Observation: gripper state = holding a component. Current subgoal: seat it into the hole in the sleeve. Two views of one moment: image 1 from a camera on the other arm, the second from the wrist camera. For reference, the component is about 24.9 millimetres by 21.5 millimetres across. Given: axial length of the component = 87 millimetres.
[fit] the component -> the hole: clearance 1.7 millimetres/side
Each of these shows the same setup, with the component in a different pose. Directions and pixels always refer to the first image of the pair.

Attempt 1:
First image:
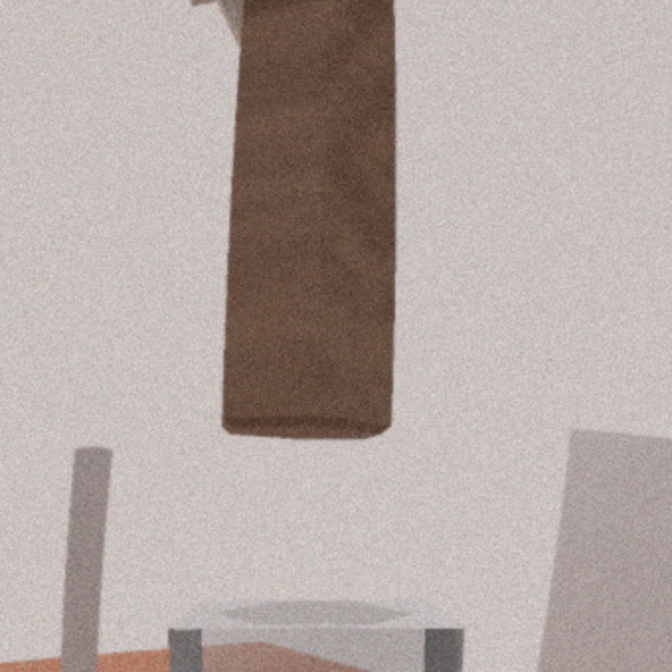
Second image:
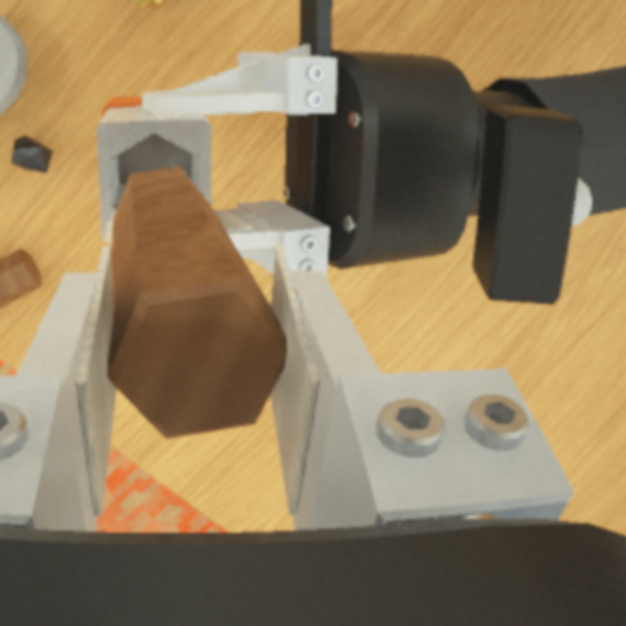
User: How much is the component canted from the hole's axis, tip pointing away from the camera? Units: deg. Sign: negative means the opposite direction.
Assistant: +2.8
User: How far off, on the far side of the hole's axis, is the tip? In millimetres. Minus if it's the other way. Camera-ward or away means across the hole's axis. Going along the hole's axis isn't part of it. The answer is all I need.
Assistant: -1.5

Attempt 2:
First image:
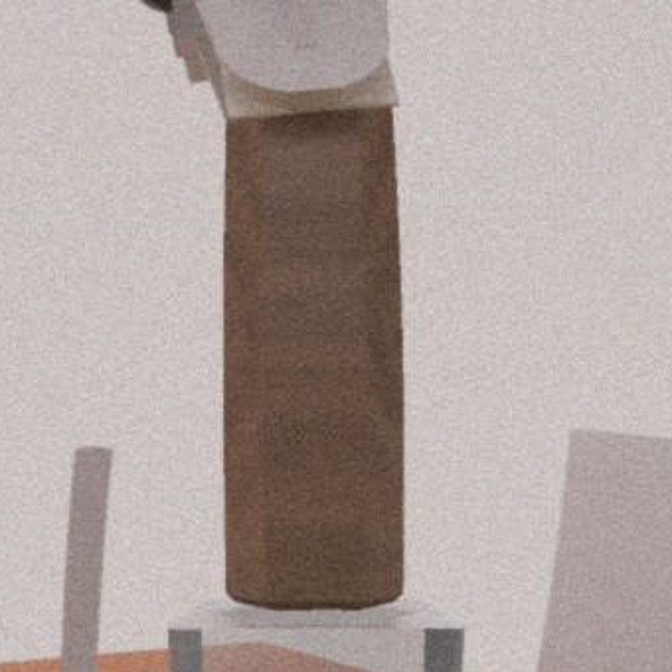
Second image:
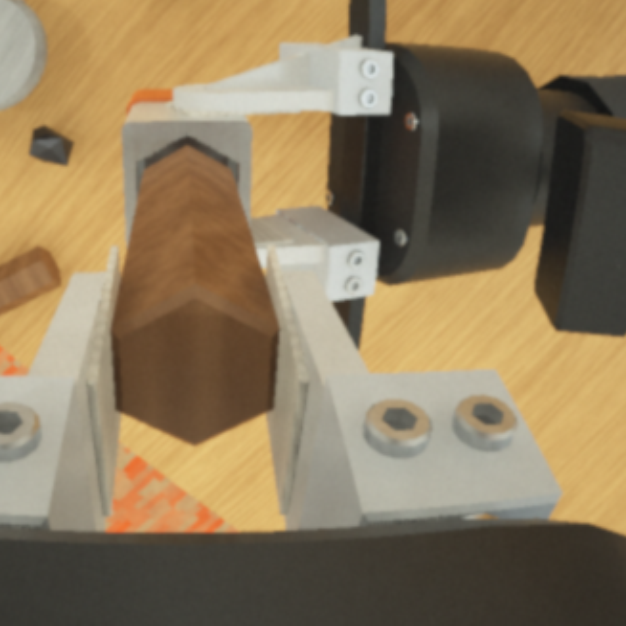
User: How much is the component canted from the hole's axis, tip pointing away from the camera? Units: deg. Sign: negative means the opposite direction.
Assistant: 0.0
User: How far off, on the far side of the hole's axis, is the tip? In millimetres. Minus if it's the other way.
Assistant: 0.0

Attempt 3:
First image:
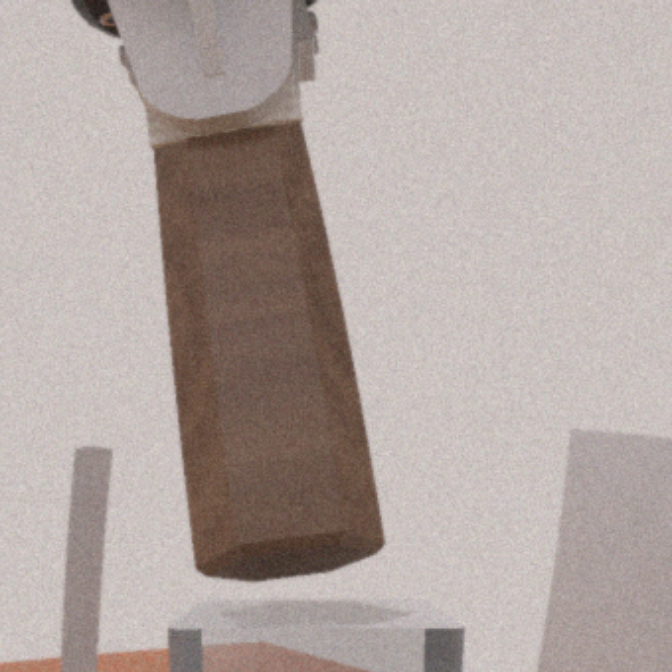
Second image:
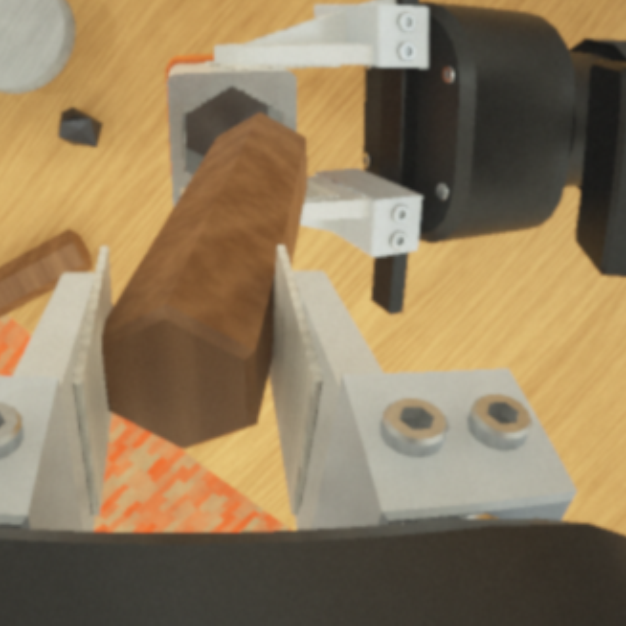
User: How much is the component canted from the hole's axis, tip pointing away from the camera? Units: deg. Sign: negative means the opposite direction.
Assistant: -13.7
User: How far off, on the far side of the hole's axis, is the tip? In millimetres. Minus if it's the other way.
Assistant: -6.7

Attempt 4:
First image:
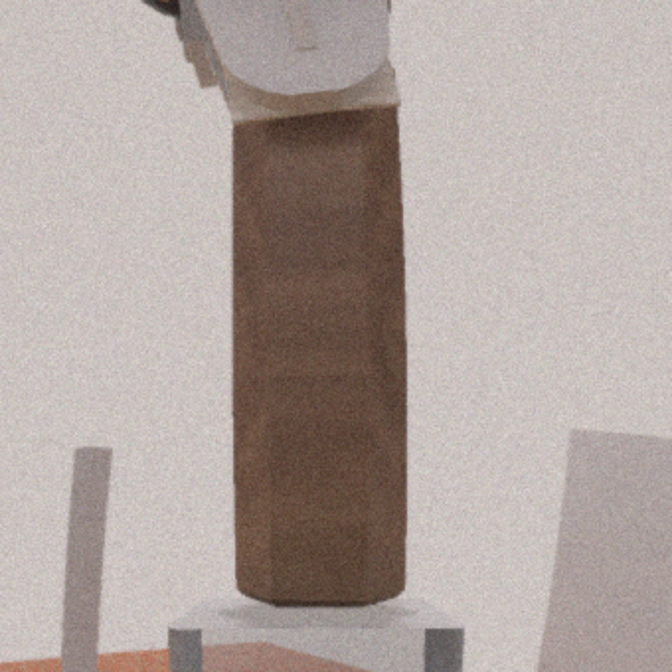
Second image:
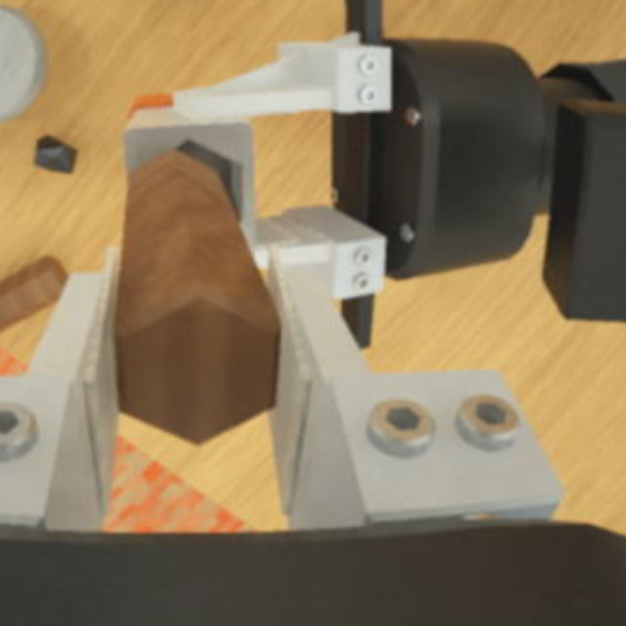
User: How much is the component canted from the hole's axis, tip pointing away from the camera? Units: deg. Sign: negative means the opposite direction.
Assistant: +2.8
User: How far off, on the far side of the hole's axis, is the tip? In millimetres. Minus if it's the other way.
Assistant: +4.8
